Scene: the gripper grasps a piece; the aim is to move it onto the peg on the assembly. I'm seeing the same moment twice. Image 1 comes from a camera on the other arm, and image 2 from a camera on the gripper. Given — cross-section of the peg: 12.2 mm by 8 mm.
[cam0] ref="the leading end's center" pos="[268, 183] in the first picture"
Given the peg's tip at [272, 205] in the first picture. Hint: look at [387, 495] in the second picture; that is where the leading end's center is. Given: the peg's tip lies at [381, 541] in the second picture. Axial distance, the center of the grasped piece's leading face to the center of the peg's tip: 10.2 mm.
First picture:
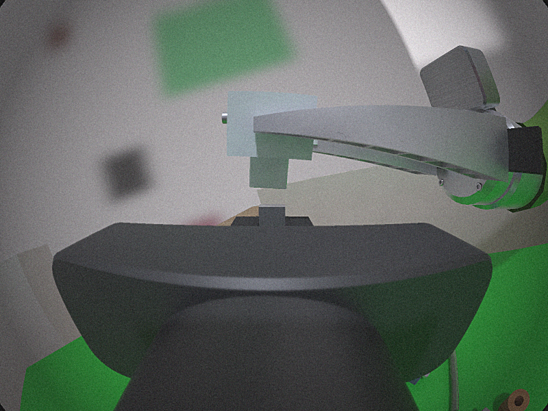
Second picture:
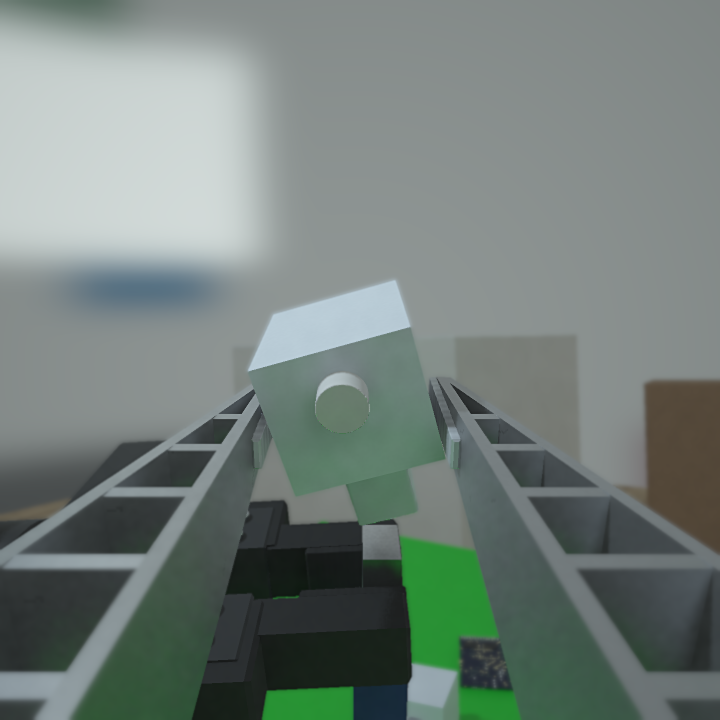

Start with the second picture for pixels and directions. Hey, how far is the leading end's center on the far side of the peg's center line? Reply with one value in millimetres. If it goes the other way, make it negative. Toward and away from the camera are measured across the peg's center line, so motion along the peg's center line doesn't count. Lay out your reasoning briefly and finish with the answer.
The second picture: leading end at [387, 495], peg at [381, 541]
The first picture: leading end at [268, 183], peg at [272, 205]
Let g be the gap along the axis, d the offset away from the second picture's camera, and s the offset to the right in the second picture
s ≈ 1.1 mm
In the second picture it looks 9.4 mm out along the axis: 0.82 g + 0.58 d = 9.4
In the first picture it looks -1.9 mm across the axis (right is positive): -1.0 d + 0.07 s = -1.9
Solving: g = 10.1 mm, d = 2.0 mm
Answer: +2.0

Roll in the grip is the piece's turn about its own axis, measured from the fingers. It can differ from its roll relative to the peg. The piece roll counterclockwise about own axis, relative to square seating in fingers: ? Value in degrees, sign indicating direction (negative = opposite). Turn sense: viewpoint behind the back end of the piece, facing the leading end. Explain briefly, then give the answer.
Across its leading end, its midline runs from [358, 502] to [415, 488]
Square in the fingers, that would run from [358, 502] to [415, 488]
So it's rolled about 0°
Answer: 0

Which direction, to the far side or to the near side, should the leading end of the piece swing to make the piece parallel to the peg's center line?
Near side

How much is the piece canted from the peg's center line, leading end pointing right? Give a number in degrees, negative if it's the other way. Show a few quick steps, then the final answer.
Leading end at [387, 495]
30 mm back along its center line: [347, 371]
If it were straight, that would be at [389, 363]
The difference has a component of 41.3 px left
At about 5.05 px/mm, that's 41.3 / 5.05 = 8.2 mm
Its back end leans asin(8.2 / 30) = 16° that way, so its leading end points right
Answer: +16

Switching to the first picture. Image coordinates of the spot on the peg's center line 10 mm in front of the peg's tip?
[272, 184]

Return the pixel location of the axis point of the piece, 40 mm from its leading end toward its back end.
[272, 97]

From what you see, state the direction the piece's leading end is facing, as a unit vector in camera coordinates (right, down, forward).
[-0.06, 0.90, 0.43]

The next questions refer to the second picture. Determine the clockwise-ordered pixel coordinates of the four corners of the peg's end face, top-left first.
[362, 525], [397, 525], [401, 559], [363, 559]

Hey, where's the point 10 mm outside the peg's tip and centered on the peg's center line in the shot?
[381, 501]

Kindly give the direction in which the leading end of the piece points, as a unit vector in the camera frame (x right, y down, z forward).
[0.28, 0.90, 0.34]

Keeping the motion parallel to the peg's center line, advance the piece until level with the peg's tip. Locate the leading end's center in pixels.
[386, 536]

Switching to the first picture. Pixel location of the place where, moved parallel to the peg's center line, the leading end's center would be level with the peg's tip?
[268, 205]
